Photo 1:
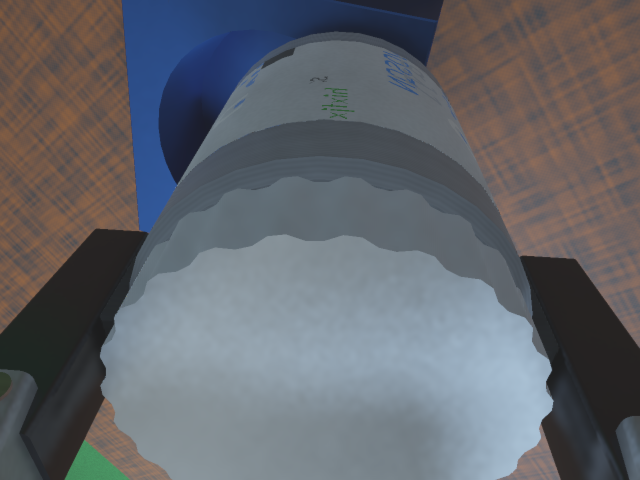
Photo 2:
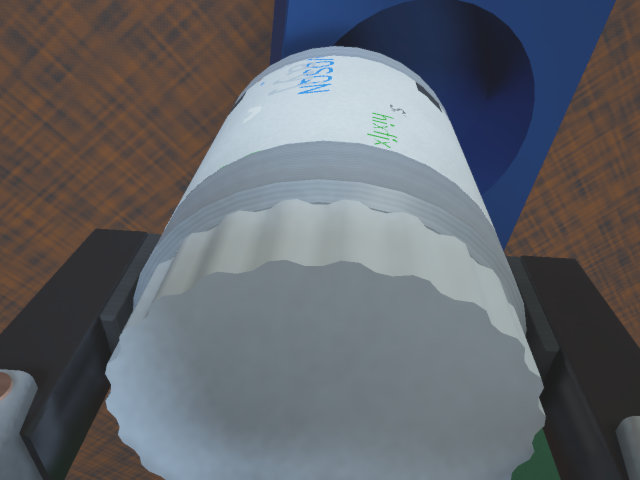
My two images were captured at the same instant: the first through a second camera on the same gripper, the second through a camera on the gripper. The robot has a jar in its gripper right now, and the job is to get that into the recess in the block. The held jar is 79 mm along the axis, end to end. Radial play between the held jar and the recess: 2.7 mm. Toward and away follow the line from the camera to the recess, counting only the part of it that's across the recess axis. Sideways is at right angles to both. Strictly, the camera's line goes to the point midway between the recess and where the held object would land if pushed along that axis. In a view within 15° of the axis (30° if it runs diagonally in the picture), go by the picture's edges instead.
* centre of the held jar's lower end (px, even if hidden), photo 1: (337, 152)
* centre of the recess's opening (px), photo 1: (263, 152)
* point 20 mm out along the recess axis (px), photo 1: (237, 183)
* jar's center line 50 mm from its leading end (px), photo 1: (329, 275)
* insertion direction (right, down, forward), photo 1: [0.25, -0.53, 0.81]
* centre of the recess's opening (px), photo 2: (416, 129)
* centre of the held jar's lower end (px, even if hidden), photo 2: (336, 163)
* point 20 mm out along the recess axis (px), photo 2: (440, 164)
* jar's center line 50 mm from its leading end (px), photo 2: (328, 288)
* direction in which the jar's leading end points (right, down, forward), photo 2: [0.06, -0.57, 0.82]
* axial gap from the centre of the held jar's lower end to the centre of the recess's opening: 6.6 mm
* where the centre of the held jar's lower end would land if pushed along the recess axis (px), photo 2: (332, 151)
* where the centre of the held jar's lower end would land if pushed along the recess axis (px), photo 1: (342, 142)
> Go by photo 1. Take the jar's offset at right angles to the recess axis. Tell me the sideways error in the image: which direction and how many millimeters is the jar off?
Right, 22.5 mm
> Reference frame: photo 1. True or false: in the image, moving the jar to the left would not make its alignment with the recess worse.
True
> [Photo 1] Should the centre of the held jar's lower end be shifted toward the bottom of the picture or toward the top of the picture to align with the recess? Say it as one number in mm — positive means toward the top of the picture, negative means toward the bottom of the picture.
-5.1
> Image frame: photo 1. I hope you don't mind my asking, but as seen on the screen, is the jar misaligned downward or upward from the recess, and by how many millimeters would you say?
Upward, 5.1 mm
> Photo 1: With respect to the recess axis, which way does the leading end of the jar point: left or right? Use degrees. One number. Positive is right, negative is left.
-11
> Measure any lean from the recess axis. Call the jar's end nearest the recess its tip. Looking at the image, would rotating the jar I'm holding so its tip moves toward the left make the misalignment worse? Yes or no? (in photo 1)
Yes
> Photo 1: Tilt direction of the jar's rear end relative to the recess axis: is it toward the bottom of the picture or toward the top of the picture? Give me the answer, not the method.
down
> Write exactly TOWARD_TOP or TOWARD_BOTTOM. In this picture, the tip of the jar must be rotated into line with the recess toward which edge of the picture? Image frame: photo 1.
TOWARD_BOTTOM
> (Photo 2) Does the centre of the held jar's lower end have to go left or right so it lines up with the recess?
right
